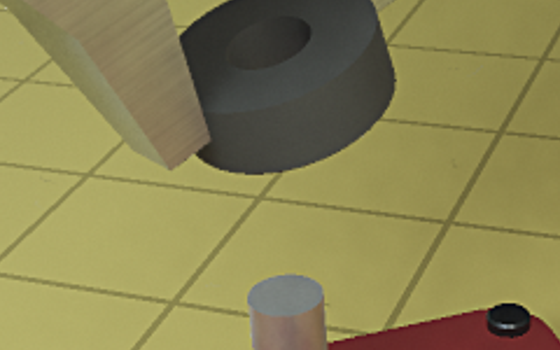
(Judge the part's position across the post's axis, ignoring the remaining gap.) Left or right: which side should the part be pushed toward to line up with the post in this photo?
left
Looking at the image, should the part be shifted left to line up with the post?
Yes
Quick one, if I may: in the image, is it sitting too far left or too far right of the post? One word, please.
right
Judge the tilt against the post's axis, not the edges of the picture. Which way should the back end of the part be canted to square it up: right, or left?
It should be canted right.
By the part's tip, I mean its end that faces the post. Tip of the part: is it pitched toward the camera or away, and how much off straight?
Away, 9°
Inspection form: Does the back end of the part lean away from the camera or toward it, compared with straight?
The back end leans 9° toward the camera.
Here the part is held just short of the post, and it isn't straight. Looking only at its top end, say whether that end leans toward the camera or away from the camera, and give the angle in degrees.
Toward the camera, 9°
